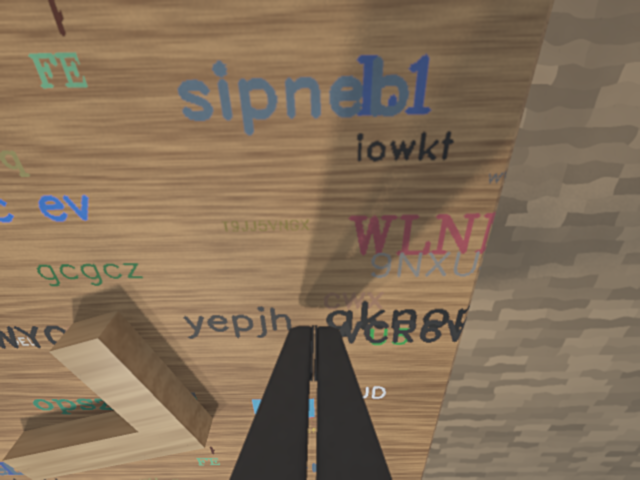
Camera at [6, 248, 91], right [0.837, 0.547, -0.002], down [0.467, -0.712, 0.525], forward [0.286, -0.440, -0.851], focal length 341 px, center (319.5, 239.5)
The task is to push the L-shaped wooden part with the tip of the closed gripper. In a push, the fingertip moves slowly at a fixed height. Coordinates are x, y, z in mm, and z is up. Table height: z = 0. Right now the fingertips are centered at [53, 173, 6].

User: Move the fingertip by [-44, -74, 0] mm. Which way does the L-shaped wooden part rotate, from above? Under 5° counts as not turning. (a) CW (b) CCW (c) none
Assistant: b
